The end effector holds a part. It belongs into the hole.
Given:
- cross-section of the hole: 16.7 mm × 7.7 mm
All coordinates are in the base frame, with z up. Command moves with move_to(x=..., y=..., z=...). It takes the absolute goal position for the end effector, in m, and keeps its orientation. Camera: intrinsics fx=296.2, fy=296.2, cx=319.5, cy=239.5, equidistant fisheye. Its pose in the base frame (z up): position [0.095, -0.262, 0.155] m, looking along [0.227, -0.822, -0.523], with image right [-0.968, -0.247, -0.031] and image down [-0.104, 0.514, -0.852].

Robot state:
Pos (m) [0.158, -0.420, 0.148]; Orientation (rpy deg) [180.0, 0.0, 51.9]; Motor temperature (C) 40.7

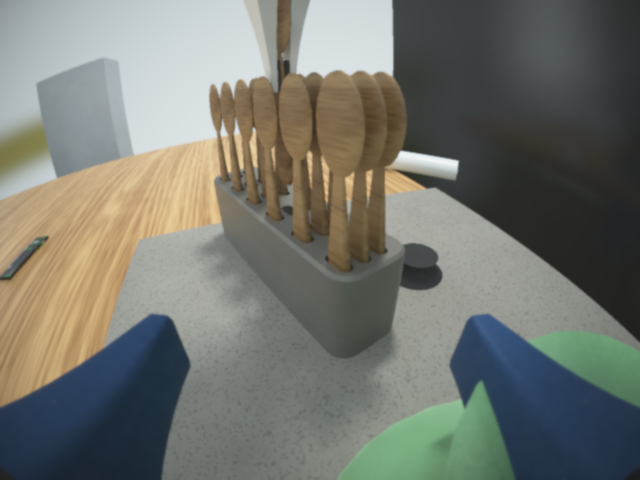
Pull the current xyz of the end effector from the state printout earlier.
[0.158, -0.420, 0.148]
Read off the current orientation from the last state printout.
[180.0, 0.0, 51.9]
